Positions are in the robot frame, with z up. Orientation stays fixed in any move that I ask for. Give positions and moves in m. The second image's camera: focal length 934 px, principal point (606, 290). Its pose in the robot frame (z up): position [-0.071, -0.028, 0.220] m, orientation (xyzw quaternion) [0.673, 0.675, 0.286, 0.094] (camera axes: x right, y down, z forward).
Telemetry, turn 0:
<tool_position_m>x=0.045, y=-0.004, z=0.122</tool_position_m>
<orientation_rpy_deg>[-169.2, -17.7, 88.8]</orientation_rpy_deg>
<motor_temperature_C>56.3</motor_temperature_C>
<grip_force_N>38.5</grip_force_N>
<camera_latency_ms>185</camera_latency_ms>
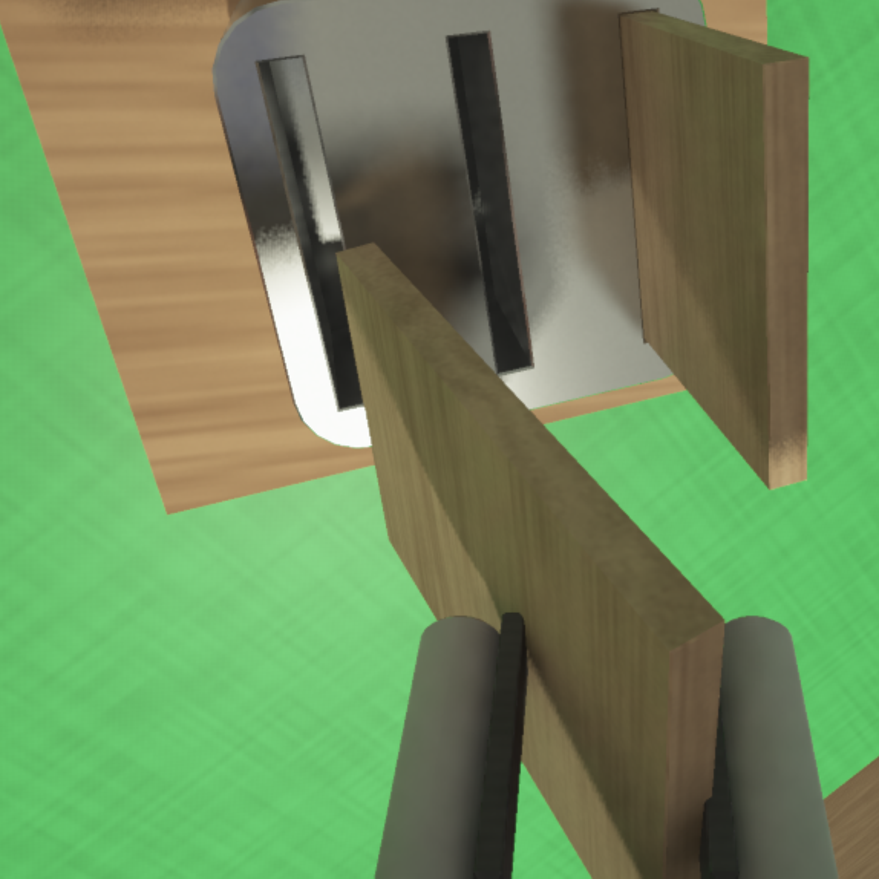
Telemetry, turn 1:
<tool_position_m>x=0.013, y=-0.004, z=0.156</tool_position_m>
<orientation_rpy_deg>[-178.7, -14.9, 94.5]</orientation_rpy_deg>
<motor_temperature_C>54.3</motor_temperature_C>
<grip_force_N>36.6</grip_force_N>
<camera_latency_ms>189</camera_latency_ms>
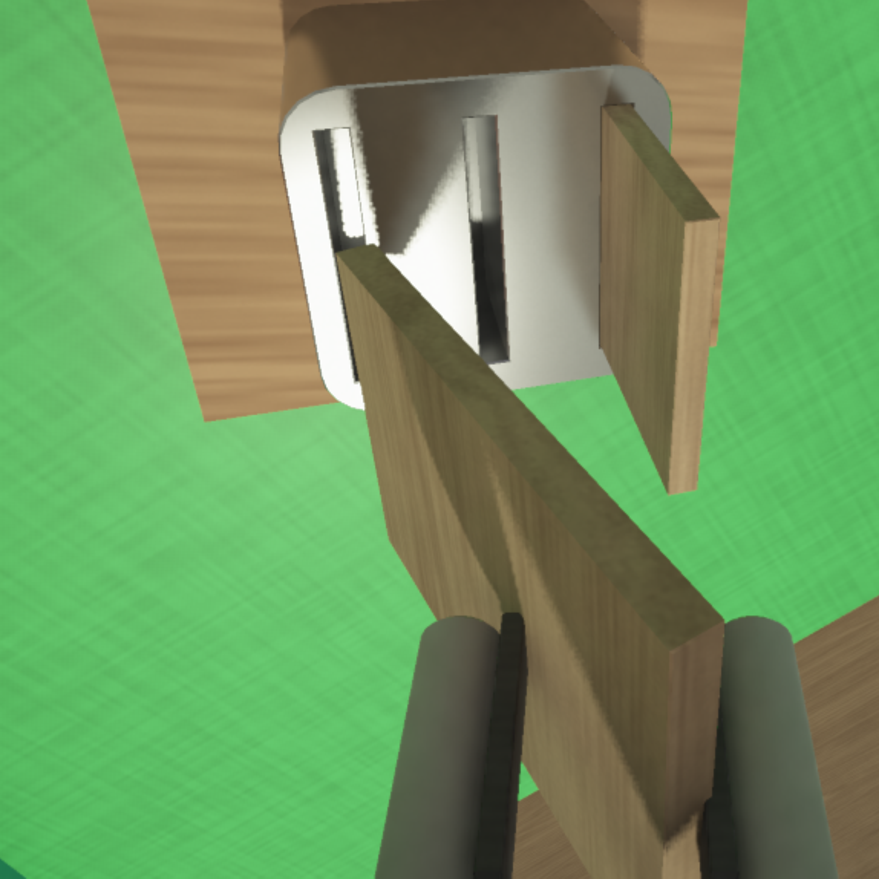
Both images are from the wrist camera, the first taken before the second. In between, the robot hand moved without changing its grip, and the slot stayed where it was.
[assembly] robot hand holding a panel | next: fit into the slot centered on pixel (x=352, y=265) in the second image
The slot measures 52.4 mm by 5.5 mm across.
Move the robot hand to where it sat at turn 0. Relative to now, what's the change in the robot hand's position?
x=0.032, y=0.000, z=-0.034
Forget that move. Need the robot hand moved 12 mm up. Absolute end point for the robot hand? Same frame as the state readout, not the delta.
x=0.013, y=-0.004, z=0.168
